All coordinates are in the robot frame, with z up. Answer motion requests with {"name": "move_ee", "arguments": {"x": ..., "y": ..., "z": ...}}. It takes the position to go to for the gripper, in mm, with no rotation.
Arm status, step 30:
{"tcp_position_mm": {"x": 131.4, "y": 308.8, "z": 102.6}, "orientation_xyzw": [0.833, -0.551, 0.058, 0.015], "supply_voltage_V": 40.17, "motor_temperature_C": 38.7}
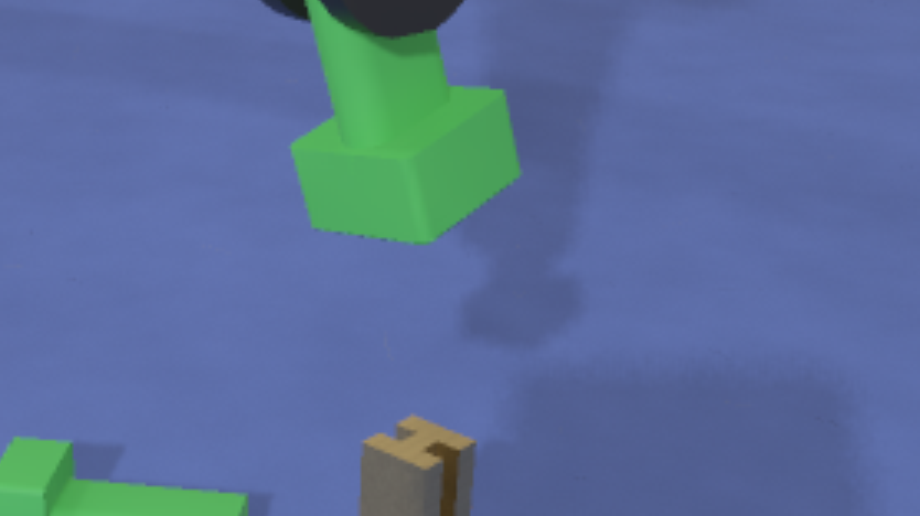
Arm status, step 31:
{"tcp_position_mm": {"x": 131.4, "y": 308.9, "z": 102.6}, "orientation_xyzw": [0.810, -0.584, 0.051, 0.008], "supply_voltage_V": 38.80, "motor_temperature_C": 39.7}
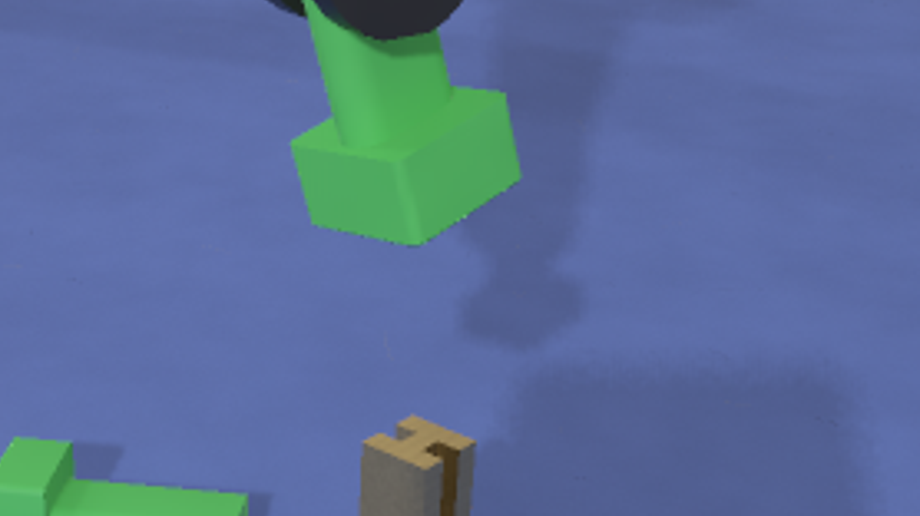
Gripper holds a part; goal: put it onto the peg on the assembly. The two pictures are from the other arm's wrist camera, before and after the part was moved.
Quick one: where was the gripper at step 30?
{"x": 131.4, "y": 308.8, "z": 102.6}
